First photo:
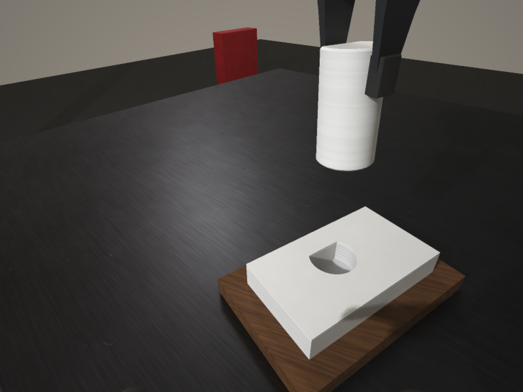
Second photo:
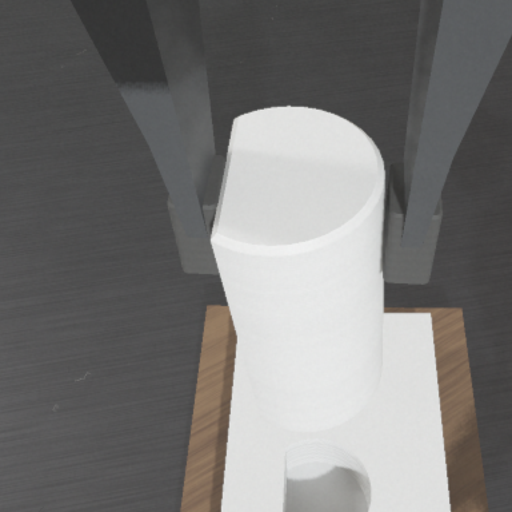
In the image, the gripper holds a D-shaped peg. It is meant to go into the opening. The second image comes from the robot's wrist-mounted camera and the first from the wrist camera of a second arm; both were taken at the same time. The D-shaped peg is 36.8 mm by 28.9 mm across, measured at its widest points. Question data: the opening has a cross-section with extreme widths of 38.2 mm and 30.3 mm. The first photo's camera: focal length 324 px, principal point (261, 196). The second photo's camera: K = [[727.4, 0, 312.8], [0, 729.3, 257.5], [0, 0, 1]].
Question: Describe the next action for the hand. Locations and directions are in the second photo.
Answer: Swing the D-shaped peg's top 4° to the right, pivoting on its leading end. Turn it 3° anticlockwise, as seen from its top. Move the D-shaped peg 1.7 mm to the right and 0.6 mm away from the viewer. Then push it straight in.
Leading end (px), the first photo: (344, 159)
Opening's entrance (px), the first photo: (332, 256)
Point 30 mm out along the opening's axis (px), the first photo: (337, 227)
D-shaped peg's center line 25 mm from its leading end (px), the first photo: (347, 121)
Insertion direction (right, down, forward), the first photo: [0.02, 0.83, 0.56]
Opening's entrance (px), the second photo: (316, 490)
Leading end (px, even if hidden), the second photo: (308, 365)
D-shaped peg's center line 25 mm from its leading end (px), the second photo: (300, 308)
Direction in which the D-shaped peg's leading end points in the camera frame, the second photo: [0.07, 0.62, 0.78]
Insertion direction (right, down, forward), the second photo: [0.00, 0.62, 0.78]
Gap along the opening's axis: 86.2 mm
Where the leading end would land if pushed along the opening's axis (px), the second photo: (311, 492)
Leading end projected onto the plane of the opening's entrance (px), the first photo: (330, 255)
